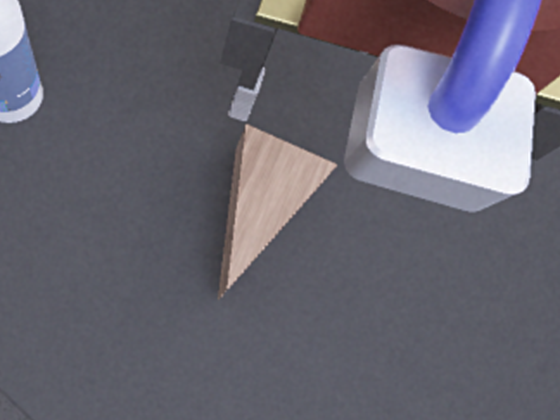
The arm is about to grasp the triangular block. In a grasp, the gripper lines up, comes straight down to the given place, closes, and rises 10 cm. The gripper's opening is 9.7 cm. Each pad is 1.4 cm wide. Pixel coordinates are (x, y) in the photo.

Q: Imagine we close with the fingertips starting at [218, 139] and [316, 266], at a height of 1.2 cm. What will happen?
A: It's held firmly, and lifts cleanly.
